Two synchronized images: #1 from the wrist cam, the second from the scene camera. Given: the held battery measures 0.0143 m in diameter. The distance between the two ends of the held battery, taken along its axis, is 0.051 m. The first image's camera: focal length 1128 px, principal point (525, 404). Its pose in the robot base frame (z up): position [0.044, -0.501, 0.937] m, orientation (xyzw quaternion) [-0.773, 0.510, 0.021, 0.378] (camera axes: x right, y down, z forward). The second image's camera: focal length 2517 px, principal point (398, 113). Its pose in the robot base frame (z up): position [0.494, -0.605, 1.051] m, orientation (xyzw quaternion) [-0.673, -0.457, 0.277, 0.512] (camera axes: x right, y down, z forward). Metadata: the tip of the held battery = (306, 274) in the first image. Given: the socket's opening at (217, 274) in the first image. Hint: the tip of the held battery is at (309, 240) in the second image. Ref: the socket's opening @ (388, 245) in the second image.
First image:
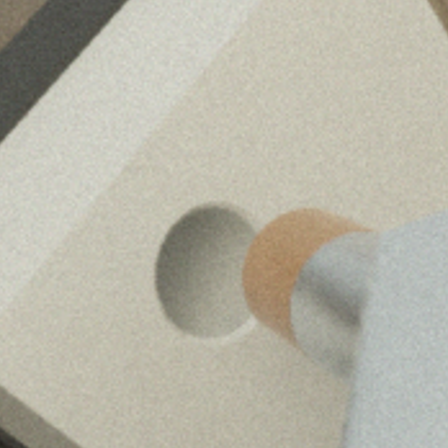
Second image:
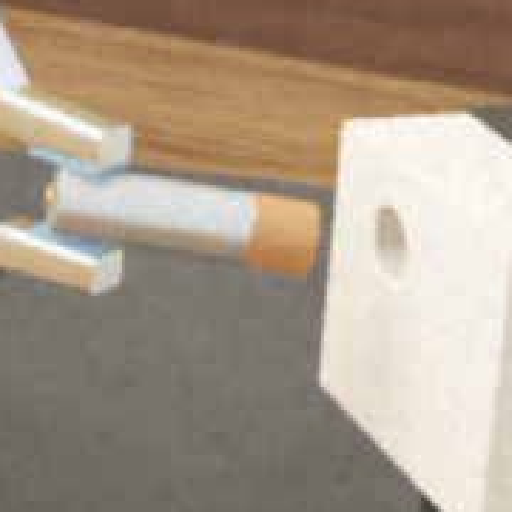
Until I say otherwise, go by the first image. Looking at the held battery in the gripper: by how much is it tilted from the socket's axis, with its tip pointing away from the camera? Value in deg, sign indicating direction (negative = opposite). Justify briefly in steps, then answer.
Tip at (306, 274)
10 mm back along its center line: (346, 297)
If it were straight, that would be at (371, 286)
The difference has a component of 19.6 px nearer to the camera
At about 7.42 px/mm, that's 19.6 / 7.42 = 2.6 mm
Its tail end leans asin(2.6 / 10) = 15° that way, so its tip points further from the camera
So: 15

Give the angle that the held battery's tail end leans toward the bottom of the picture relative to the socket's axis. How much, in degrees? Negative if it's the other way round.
8
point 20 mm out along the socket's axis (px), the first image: (332, 298)
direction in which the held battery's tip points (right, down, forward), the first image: [-0.55, -0.31, 0.78]
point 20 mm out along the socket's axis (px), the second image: (295, 253)
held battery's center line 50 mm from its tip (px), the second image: (54, 198)
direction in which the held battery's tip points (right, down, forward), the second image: [0.95, 0.17, 0.25]
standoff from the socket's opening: 17.6 mm
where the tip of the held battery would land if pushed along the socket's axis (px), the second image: (391, 233)
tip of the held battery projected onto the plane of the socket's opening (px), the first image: (206, 255)

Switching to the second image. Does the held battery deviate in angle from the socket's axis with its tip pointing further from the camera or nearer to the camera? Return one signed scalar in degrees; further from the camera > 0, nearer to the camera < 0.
-11

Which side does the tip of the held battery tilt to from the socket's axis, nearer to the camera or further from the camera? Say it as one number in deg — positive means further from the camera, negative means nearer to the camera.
-11
